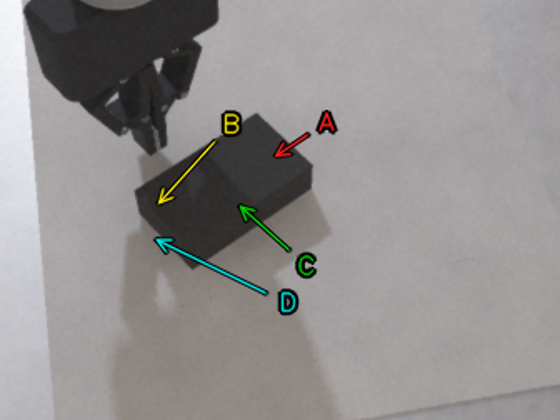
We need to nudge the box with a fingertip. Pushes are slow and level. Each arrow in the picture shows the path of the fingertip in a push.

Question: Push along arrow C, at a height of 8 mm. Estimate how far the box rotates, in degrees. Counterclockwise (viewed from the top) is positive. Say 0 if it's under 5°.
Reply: 0
